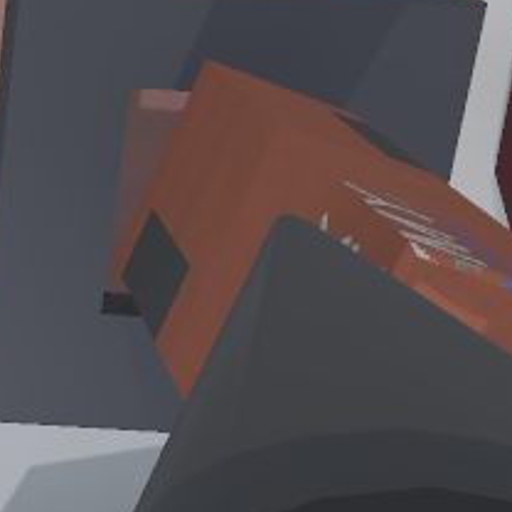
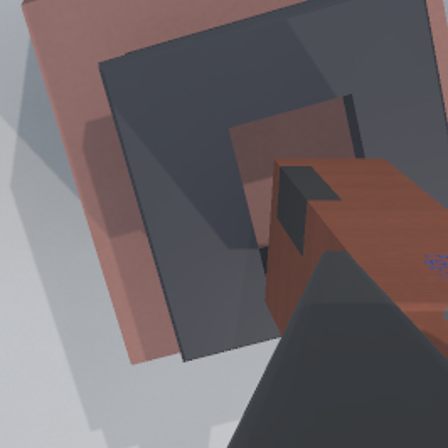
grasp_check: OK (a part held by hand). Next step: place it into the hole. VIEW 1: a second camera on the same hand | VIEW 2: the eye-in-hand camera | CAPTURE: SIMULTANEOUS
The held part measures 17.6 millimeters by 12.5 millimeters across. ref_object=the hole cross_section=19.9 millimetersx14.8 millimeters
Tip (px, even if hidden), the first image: (229, 186)
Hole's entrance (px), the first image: (203, 209)
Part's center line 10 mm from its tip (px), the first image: (266, 230)
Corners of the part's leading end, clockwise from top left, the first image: (207, 65), (342, 115), (250, 301), (120, 255)
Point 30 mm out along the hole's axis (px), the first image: (326, 371)
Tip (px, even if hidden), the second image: (322, 230)
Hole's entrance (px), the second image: (307, 188)
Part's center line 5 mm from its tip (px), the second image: (333, 245)
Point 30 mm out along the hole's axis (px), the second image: (388, 288)
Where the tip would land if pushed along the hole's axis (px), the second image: (311, 216)
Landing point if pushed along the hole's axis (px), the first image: (213, 167)
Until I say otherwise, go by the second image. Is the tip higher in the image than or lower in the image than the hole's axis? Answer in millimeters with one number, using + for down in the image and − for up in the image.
4
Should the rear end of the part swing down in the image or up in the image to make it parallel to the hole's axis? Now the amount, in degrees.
Down, 0.1°
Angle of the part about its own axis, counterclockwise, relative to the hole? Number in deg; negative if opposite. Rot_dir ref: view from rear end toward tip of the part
-16.3
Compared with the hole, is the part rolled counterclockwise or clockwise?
Clockwise
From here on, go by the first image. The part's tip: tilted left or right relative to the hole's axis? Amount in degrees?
Right, 0.2°
